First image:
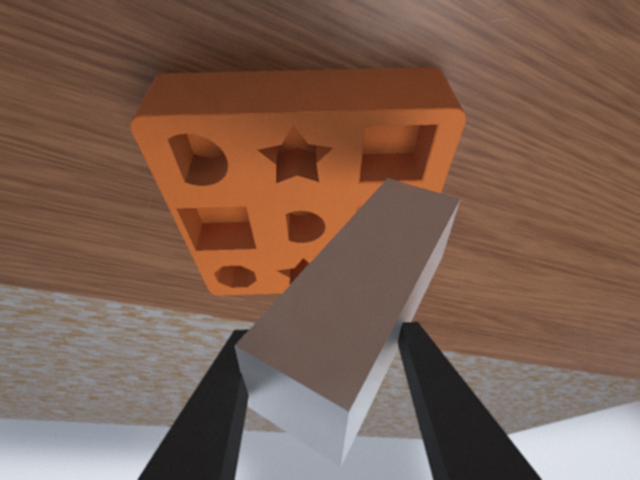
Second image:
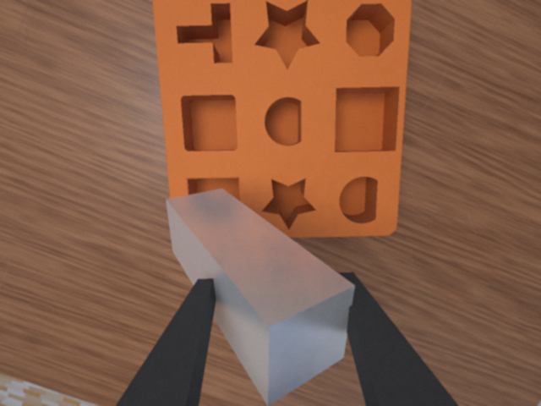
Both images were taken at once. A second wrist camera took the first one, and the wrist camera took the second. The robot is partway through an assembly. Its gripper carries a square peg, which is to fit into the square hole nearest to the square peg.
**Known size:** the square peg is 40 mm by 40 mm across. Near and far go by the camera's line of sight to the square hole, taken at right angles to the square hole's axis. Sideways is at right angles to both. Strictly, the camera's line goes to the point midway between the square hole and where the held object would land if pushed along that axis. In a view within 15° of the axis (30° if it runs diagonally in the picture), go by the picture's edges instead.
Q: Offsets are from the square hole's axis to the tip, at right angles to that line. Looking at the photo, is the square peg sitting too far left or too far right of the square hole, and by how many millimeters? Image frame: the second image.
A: Too far left, 1 mm
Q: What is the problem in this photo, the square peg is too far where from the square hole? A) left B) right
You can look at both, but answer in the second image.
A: A
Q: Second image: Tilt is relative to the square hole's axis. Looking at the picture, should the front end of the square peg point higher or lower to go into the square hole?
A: lower
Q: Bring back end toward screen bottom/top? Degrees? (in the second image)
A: Toward screen top, 10°
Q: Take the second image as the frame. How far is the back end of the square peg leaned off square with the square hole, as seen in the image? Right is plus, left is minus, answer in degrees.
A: 32°
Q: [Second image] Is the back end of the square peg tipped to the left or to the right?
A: right
